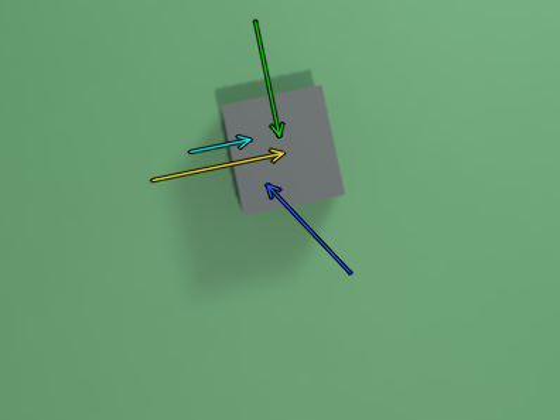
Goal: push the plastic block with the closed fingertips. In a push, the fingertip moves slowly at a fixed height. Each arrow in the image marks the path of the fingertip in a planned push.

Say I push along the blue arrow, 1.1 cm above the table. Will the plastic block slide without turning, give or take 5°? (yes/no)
no
